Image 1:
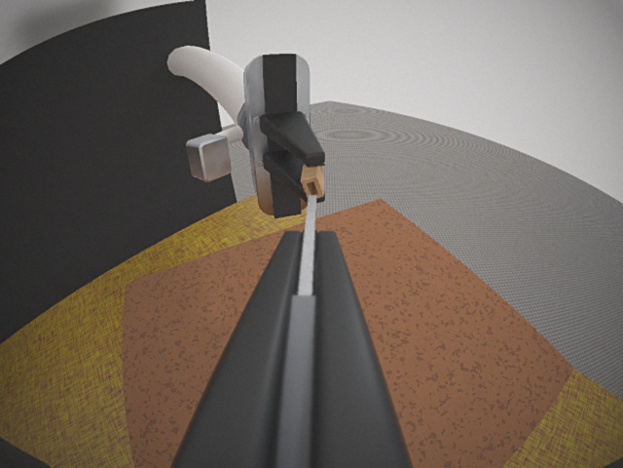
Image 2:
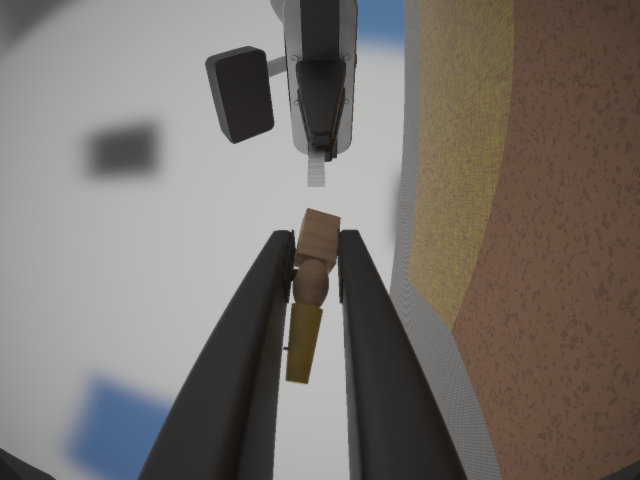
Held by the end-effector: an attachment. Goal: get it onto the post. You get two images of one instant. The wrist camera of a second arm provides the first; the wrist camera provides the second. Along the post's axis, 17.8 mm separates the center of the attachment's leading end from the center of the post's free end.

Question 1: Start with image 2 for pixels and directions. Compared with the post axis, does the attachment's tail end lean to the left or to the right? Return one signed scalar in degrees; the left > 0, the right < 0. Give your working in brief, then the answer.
Leading end at (321, 219)
30 mm back along its center line: (307, 308)
If it were straight, that would be at (322, 308)
The difference has a component of 15.1 px to the left
At about 3.94 px/mm, that's 15.1 / 3.94 = 3.8 mm
Its tail end leans asin(3.8 / 30) = 7° that way, so its leading end points to the right
=> 7
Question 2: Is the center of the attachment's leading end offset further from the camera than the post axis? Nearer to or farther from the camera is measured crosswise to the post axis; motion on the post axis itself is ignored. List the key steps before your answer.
Image 2: leading end at (321, 219), post at (316, 183)
Image 1: leading end at (312, 188), post at (312, 203)
Let g be the gap along the axis, d the offset away from image 2's camera, and s the offset to the right in image 2
s ≈ 1.6 mm
In image 2 it looks 11.1 mm out along the axis: 0.65 g + 0.76 d - 0.01 s = 11.1
In image 1 it looks -0.5 mm across the axis (right is positive): 0.99 d + 0.12 s = -0.5
Solving: g = 17.9 mm, d = -0.7 mm
=> No
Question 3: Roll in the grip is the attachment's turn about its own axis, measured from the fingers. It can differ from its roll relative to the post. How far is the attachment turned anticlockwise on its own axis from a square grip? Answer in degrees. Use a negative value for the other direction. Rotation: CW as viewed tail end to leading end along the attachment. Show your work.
Across its leading end, its midline runs from (304, 214) to (337, 224)
Square in the fingers, that would run from (304, 218) to (338, 220)
So it's rolled about 18° clockwise
=> -18
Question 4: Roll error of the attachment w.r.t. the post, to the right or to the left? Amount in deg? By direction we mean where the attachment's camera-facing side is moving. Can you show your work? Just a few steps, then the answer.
Across its leading end, its midline runs from (304, 214) to (337, 224)
Matched to the post, that would run from (304, 218) to (338, 220)
So it's rolled about 18° to the right
=> Right, 18°
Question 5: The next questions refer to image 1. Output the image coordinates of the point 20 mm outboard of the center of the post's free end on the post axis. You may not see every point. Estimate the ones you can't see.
(314, 183)
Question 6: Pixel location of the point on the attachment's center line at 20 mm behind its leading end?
(313, 169)
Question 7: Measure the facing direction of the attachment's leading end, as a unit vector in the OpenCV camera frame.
[-0.01, 0.65, -0.76]
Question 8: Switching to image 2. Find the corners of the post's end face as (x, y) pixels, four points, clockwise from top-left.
(307, 181), (324, 180), (325, 186), (307, 187)
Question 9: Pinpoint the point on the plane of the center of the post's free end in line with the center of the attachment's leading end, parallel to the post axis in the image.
(320, 182)
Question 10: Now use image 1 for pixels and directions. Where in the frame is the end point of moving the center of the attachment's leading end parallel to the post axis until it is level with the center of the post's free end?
(310, 207)
